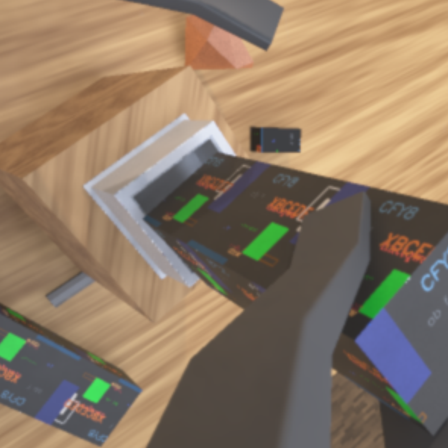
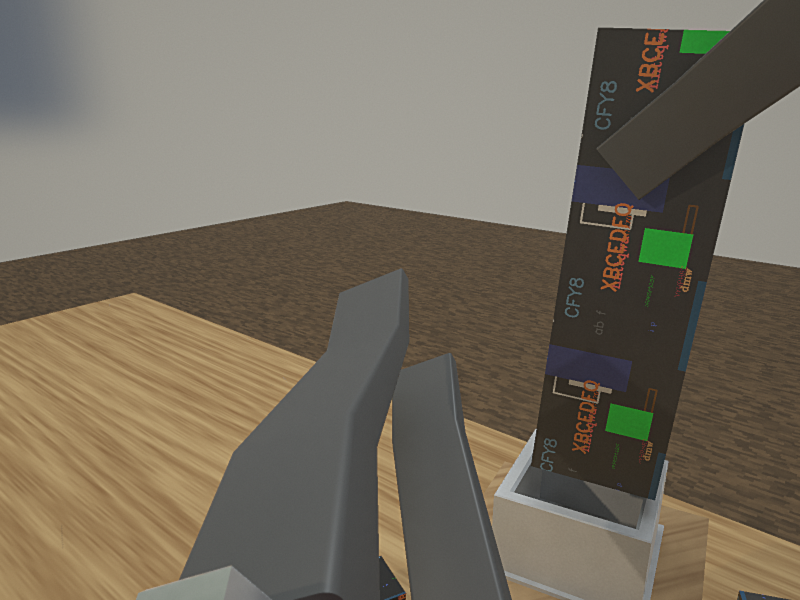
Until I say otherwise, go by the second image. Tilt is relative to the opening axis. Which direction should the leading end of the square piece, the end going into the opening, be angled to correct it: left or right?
right
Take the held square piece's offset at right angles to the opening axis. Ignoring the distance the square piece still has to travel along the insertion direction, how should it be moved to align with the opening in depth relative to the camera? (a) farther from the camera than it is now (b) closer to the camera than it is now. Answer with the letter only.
b
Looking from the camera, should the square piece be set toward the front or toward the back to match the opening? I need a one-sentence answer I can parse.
It should be set toward the front.
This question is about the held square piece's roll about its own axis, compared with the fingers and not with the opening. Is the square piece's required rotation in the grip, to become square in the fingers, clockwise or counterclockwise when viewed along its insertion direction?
Clockwise
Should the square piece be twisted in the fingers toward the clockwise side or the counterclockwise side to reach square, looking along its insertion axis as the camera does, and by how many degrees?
the clockwise side, 3 degrees
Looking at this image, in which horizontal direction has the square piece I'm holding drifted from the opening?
To the right.
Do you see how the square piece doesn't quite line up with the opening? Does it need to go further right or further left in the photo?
It needs to go further left.
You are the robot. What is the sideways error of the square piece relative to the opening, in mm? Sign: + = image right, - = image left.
+3.0 mm
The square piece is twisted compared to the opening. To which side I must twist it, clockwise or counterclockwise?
Clockwise
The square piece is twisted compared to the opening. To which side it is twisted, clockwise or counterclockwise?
Counterclockwise
